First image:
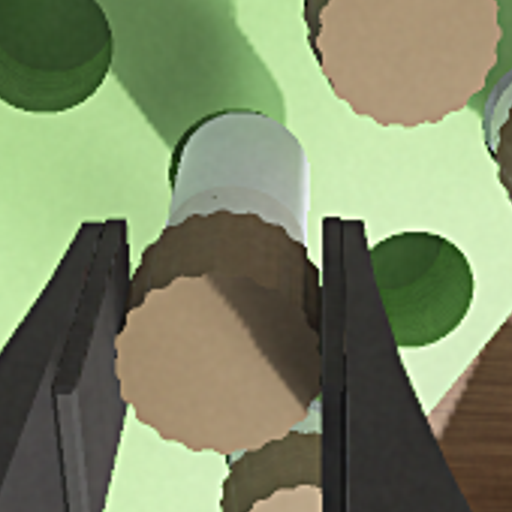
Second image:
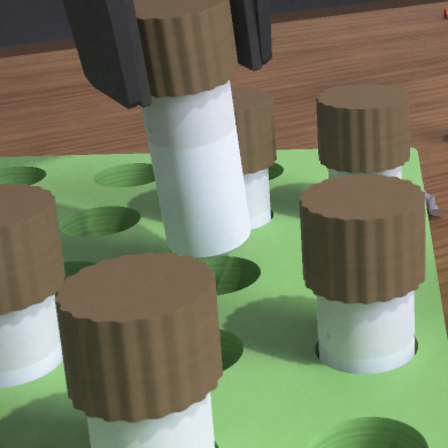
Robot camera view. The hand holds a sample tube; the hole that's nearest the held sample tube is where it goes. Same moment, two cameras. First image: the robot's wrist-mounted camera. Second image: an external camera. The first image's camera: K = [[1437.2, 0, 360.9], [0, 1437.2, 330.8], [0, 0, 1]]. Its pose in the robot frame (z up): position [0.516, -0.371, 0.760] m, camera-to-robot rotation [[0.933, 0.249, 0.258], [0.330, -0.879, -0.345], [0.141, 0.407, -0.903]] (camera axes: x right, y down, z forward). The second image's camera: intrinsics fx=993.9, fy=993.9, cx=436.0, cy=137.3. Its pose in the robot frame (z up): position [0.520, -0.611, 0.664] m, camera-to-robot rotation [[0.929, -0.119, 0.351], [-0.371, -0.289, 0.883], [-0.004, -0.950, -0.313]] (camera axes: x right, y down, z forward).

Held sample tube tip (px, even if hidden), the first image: (244, 170)
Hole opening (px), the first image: (236, 174)
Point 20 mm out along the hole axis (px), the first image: (246, 224)
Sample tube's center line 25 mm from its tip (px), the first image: (233, 254)
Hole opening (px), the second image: (215, 275)
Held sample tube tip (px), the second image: (209, 239)
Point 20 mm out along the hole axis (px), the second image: (208, 182)
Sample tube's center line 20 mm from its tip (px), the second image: (195, 150)
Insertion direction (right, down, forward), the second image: [0.00, 0.95, 0.31]
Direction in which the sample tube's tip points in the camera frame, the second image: [0.04, 0.90, 0.44]
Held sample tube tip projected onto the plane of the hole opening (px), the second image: (212, 269)
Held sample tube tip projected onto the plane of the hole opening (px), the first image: (241, 154)

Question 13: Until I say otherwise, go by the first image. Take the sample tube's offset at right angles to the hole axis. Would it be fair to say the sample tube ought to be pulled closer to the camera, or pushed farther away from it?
pushed

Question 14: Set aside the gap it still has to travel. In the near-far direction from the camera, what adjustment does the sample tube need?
Move it farther from the camera.

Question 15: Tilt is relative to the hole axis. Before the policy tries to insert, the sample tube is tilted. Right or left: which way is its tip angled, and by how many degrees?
Right, 7.5 degrees

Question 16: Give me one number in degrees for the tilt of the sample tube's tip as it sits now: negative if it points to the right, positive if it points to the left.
-7.5°

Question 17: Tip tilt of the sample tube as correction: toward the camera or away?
As correction, the tip should be tilted 3.4° away from the camera.

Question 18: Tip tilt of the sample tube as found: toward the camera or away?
As found, the tip is tilted 3.4° toward the camera.
